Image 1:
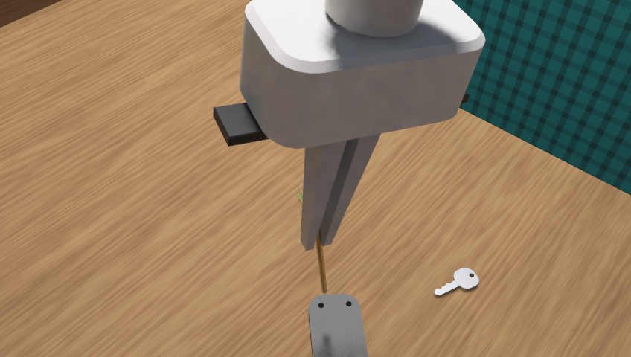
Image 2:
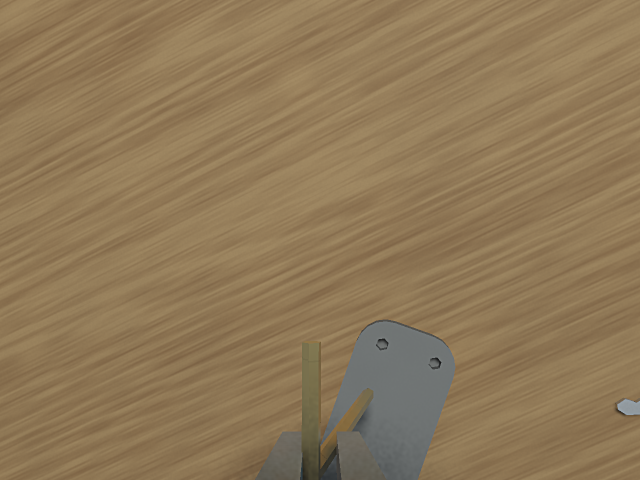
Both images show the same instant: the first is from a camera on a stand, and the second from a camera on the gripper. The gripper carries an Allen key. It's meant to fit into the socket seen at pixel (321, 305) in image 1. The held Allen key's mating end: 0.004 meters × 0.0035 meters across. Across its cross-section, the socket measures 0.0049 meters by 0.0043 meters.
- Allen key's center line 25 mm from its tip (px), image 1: [322, 271]
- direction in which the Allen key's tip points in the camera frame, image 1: [0.07, 0.66, 0.75]
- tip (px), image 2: [368, 393]
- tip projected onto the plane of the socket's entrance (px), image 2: [371, 371]
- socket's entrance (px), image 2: [382, 344]
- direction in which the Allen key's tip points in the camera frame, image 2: [0.23, 0.03, 0.97]

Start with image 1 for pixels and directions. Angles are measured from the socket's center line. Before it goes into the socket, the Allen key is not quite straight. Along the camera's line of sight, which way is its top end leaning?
Toward the camera

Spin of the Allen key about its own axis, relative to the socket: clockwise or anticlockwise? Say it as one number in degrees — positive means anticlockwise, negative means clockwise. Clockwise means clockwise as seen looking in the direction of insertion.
19.1

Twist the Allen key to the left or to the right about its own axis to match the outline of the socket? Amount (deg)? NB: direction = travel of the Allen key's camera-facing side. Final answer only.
19.1° left

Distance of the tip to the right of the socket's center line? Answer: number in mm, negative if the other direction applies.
1.6

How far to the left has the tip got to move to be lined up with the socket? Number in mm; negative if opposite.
1.6
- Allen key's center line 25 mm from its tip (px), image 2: [355, 412]
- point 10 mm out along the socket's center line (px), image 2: [381, 348]

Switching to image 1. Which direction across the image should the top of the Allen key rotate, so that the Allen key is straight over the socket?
Right

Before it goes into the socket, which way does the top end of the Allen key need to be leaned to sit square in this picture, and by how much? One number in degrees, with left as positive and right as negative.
-6.3°
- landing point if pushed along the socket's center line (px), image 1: [322, 318]
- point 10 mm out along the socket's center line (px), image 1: [321, 298]

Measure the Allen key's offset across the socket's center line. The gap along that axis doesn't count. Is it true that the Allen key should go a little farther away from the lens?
Yes

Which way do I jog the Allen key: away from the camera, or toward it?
away
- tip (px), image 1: [324, 291]
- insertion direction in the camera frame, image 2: [0.11, 0.02, 0.99]
